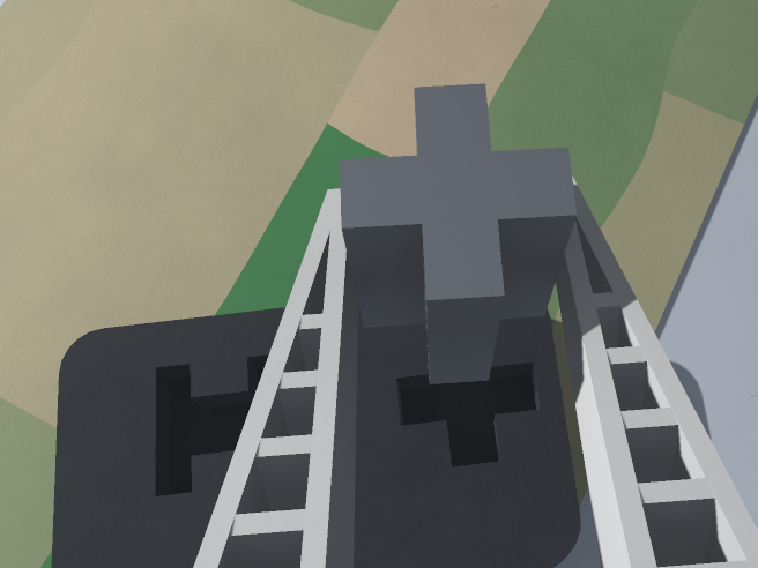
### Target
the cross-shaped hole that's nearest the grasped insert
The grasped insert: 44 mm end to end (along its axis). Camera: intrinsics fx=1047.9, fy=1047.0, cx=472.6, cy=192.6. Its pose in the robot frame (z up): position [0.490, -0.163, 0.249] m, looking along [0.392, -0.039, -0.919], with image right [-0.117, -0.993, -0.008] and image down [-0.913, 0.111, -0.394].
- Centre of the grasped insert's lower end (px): (452, 294)
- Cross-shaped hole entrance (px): (467, 393)
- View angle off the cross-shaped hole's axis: 12°
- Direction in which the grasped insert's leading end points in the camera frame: [-0.03, 0.40, 0.92]

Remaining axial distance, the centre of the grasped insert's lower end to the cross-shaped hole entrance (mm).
Hard to tell when looking along the axis: probably 42 to 67 mm. A side view would settle it.
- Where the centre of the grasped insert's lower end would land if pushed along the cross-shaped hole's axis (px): (460, 380)

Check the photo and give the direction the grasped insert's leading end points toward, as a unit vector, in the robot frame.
[0.00, 0.04, -1.00]

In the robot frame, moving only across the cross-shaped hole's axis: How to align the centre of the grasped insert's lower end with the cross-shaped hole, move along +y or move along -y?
-y

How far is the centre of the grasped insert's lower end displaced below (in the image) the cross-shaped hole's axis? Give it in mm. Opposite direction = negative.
-2.8

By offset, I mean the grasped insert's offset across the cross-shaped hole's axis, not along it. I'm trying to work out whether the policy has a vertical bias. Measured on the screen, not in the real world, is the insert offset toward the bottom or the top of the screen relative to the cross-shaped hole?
Top

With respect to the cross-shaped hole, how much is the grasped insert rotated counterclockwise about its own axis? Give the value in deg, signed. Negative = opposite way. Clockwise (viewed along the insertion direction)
-2

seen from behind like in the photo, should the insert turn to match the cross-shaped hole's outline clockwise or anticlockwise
anticlockwise

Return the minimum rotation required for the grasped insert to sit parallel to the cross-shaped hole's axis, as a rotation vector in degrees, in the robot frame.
[-2, 0, 0]

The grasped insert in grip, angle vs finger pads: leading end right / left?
Left

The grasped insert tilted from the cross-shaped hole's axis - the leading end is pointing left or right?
Left

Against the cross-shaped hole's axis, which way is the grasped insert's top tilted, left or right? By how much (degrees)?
2° right

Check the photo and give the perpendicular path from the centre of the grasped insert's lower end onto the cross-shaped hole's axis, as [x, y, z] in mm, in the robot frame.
[-3.0, -1.4, 0.0]

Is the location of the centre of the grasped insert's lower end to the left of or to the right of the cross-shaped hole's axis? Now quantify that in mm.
1.7 mm left

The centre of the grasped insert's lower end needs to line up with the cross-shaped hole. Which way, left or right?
Right
